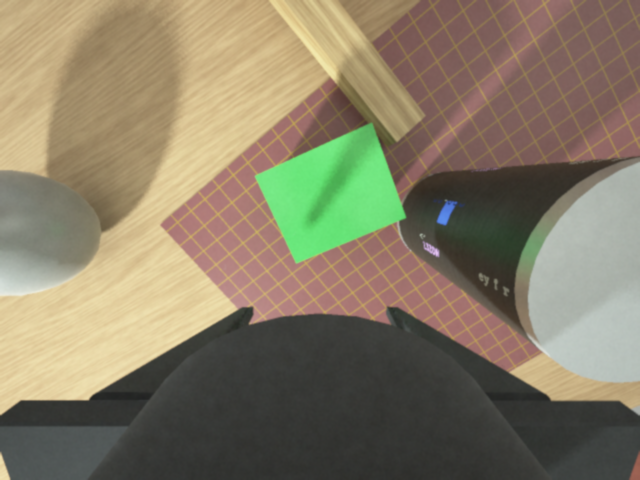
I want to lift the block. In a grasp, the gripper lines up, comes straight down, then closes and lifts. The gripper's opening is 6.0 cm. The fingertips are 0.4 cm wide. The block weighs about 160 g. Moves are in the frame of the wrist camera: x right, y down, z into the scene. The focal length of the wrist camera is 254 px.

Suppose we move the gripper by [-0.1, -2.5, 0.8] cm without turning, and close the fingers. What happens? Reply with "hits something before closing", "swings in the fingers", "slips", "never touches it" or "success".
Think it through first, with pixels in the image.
Open fingertips: [255, 253] and [379, 253]
Their height above the table: 6.8 cm
Way in: clear.
Between the pads: nothing. They close 0.7 cm short of it.
Answer: never touches it
